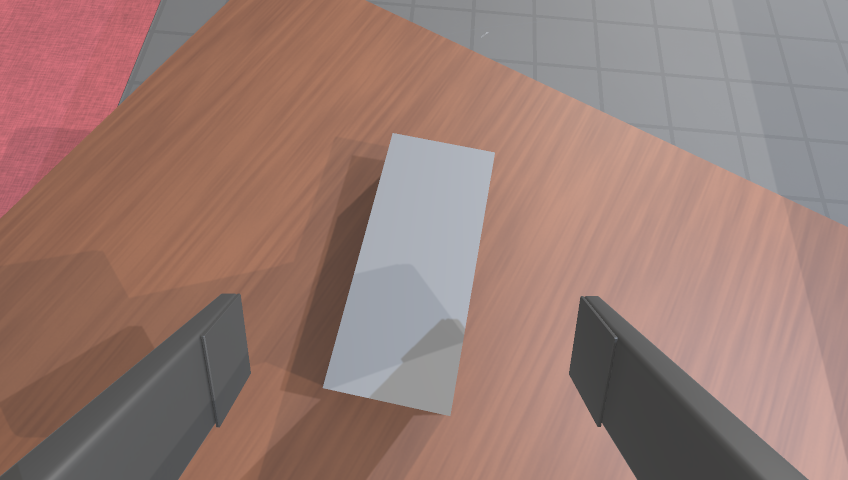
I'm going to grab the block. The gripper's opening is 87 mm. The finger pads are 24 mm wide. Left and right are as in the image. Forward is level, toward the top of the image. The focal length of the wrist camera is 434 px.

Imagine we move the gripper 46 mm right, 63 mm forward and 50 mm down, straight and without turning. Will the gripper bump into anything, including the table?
Yes

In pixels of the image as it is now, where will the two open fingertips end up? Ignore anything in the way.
(419, 203) and (621, 206)

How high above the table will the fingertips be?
5 mm

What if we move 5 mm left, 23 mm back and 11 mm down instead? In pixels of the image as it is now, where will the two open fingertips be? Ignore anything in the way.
(228, 427) and (551, 427)

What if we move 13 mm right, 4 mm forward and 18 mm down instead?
(311, 332) and (592, 333)

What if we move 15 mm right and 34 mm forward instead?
(314, 215) and (609, 219)
